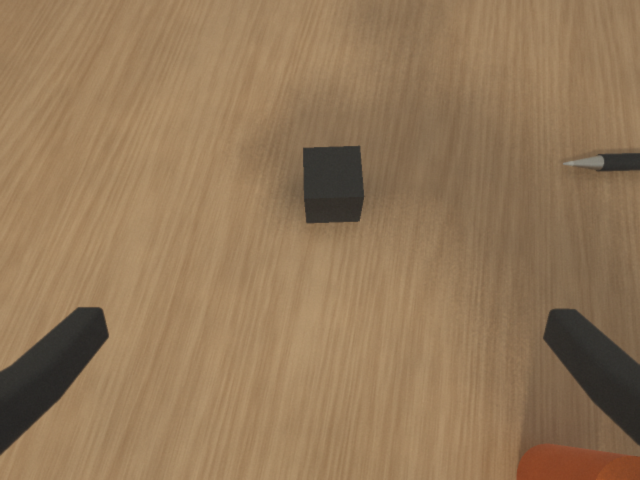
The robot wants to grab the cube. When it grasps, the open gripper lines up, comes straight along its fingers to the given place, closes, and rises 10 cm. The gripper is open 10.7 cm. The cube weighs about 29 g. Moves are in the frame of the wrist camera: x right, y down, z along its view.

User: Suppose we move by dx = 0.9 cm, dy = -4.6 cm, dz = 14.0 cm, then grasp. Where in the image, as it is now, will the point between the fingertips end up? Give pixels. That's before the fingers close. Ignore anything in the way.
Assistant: (338, 195)

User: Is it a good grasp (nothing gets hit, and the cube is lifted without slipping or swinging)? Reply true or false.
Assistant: true

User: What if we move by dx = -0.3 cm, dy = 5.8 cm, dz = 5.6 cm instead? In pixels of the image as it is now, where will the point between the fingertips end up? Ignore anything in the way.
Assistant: (314, 449)

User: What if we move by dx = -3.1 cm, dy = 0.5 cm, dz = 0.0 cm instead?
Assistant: (197, 345)
